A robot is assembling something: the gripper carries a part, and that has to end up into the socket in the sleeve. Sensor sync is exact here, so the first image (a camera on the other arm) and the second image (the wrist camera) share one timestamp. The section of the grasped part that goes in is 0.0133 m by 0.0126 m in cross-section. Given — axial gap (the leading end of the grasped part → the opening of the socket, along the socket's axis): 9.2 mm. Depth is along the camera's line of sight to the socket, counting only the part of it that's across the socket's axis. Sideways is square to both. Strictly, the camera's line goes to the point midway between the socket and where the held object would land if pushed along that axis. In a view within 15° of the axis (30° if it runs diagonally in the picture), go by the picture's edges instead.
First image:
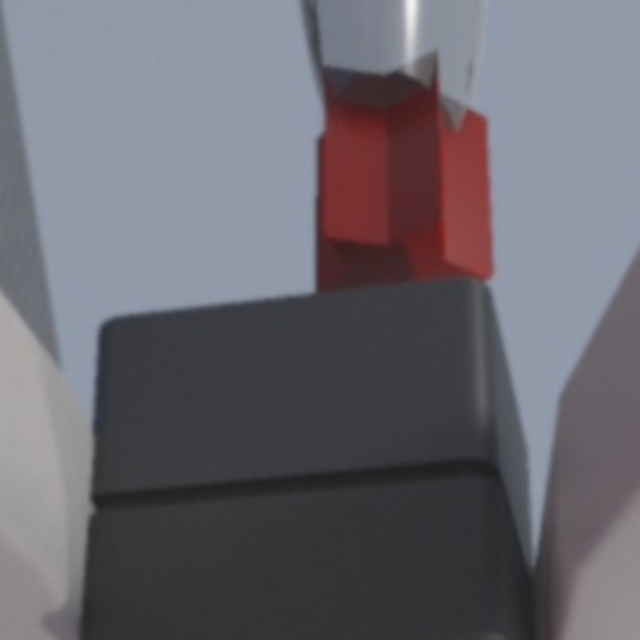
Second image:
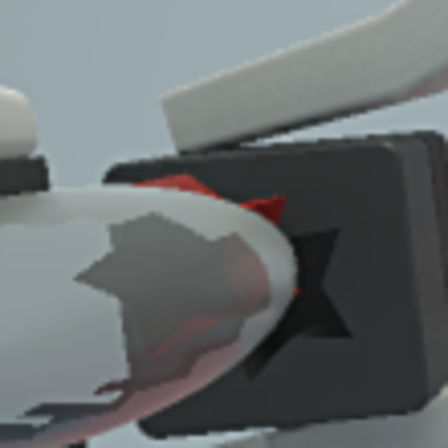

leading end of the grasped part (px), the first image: (398, 274)
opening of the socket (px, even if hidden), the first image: (332, 393)
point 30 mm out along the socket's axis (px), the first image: (332, 47)
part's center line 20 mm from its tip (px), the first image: (393, 49)
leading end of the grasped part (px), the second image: (226, 249)
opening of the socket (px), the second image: (267, 290)
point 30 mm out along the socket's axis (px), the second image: (149, 345)
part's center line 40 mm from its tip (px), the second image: (25, 319)
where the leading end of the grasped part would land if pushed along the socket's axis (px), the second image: (258, 238)
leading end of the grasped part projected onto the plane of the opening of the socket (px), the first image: (400, 388)
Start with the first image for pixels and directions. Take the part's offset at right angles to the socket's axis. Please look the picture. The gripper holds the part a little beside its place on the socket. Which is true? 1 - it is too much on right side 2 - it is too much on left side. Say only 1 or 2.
1
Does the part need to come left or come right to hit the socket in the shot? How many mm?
Left, 5 mm
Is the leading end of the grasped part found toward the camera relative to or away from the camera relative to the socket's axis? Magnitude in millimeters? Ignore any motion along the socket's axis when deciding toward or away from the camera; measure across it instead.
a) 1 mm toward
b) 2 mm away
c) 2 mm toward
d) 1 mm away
a
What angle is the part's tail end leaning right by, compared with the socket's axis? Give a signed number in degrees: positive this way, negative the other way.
0
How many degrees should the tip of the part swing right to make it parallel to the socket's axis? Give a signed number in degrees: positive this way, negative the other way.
0
